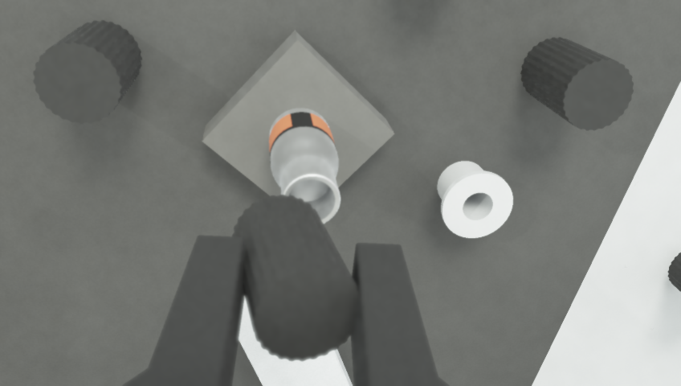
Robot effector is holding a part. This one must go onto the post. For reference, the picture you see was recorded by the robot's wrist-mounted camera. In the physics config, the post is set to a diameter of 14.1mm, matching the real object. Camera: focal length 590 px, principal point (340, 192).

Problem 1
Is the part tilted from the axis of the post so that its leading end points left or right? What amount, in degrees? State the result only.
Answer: left, 9 degrees
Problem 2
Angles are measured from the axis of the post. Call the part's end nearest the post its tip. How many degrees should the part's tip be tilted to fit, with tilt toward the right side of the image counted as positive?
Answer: 9°
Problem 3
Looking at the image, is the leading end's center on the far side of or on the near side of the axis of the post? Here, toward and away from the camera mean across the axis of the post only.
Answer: far side
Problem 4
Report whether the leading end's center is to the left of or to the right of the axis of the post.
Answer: left
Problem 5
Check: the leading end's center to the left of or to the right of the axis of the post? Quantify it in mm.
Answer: left, 8.8 mm
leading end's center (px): (278, 235)
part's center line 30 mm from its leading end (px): (308, 314)
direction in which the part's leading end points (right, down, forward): [-0.28, -0.43, 0.86]
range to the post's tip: 14.2 cm
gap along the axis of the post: 7.9 mm
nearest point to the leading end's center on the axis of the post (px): (314, 217)
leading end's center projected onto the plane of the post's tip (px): (277, 219)
